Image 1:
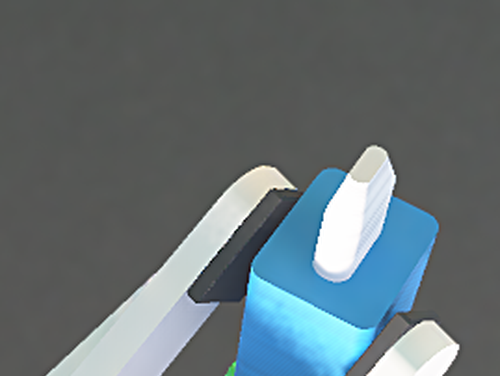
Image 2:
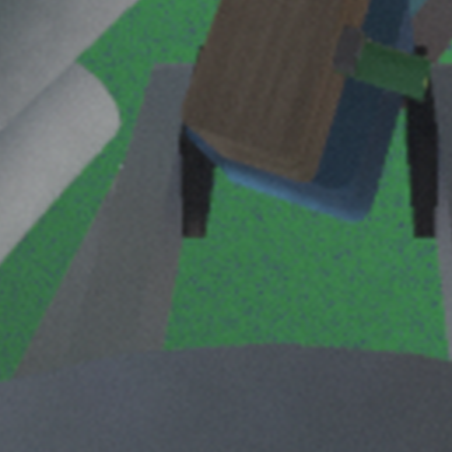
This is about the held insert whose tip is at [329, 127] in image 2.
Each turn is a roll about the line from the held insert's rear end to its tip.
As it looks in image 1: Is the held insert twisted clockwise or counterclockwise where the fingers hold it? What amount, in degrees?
17.9 degrees counterclockwise
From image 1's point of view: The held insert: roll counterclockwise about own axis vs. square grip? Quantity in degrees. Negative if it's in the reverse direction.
17.9
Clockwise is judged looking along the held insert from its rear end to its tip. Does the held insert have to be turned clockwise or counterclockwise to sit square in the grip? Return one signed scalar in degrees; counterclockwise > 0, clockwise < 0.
17.9
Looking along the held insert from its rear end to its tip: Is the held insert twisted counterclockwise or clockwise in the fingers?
clockwise
